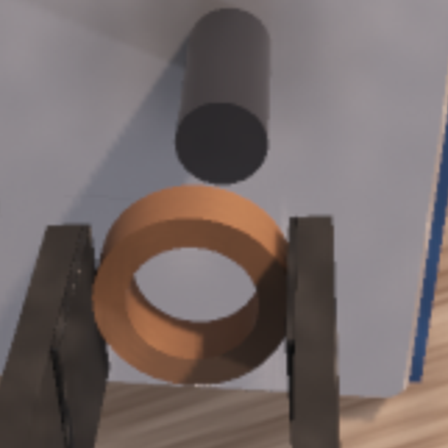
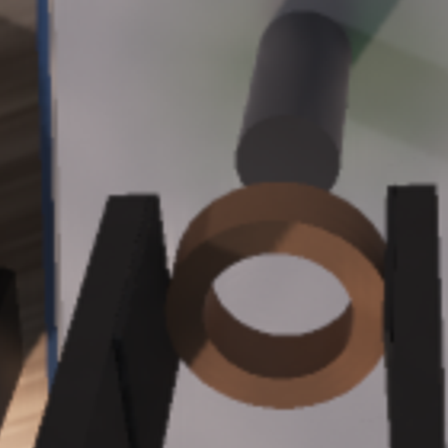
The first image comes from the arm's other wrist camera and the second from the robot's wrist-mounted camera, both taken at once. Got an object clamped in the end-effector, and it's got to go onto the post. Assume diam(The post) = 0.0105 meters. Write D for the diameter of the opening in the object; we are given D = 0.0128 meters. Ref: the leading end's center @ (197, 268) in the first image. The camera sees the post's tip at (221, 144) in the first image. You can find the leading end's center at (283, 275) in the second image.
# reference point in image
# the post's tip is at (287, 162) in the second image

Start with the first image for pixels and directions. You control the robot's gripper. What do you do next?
Move the object 0.13 cm right and 0.15 cm closer to the camera. Then slide it straight on.
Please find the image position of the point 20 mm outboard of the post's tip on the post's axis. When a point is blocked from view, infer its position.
(213, 238)
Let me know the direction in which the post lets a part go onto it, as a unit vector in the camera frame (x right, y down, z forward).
[-0.01, -0.54, 0.84]
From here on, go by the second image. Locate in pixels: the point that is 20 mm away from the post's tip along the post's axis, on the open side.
(270, 266)
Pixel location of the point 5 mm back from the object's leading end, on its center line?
(280, 306)
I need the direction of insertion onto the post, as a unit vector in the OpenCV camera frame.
[0.01, -0.51, 0.86]
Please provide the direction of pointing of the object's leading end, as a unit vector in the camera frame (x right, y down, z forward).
[0.00, -0.52, 0.85]
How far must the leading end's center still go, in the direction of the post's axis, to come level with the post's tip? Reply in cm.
2.35 cm
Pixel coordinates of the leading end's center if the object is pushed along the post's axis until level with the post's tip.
(302, 150)
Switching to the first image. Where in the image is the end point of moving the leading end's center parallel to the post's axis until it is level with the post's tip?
(208, 154)
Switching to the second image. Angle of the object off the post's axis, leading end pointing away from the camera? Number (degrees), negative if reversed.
-1
